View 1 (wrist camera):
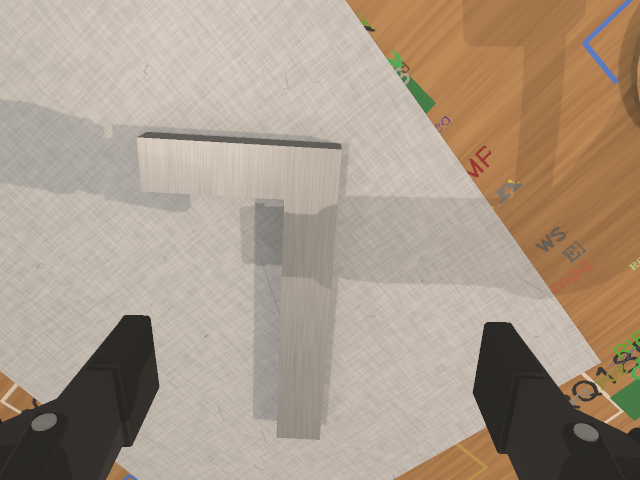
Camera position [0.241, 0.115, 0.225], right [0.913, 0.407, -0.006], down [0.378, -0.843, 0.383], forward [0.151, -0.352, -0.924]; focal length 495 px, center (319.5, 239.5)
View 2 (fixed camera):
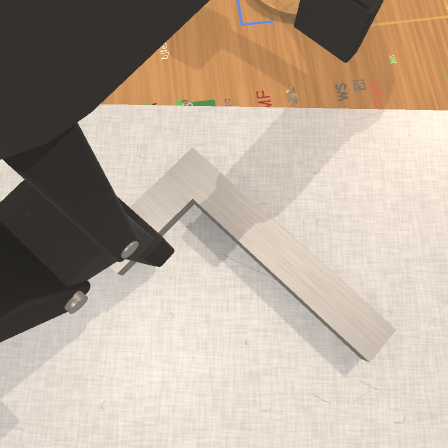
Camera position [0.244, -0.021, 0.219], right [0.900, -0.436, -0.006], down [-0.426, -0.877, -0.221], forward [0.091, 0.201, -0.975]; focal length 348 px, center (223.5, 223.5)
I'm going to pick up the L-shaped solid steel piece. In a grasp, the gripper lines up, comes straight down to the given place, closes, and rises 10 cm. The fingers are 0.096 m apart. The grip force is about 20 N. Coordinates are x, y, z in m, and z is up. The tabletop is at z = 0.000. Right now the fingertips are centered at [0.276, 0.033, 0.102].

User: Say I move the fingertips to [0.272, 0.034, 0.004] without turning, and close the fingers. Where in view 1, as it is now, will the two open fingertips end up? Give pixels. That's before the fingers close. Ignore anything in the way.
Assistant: [212, 228] and [412, 231]

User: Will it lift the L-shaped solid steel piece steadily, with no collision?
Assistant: Yes.

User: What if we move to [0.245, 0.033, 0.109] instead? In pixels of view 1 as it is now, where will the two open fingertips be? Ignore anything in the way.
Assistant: [39, 329] and [388, 336]

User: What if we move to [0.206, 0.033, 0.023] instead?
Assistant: [54, 185] and [281, 189]

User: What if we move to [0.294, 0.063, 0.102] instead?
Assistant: [247, 293] and [587, 300]
